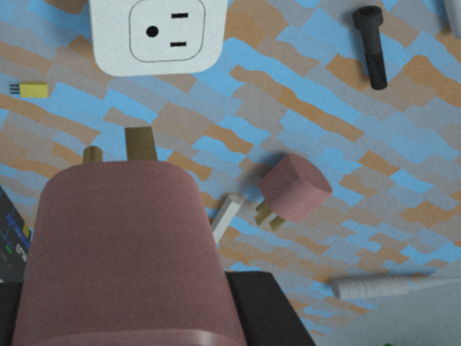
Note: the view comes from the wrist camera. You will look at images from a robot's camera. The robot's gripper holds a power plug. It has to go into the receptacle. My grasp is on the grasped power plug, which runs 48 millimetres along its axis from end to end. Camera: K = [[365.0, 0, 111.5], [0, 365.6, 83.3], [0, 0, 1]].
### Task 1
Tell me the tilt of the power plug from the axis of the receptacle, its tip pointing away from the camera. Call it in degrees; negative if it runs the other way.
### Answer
1
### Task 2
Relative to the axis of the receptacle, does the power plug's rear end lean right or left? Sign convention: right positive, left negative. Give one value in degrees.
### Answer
0
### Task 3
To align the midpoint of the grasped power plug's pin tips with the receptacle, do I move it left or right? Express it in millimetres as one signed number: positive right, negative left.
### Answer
22
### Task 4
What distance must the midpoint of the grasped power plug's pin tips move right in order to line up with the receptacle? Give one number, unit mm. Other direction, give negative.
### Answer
22
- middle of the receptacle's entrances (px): (166, 30)
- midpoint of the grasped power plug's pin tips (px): (117, 150)
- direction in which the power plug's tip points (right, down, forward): [-0.02, -0.51, 0.86]
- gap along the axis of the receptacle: 72 mm
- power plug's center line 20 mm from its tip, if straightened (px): (120, 219)
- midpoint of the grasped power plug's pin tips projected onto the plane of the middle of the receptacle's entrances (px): (111, 32)
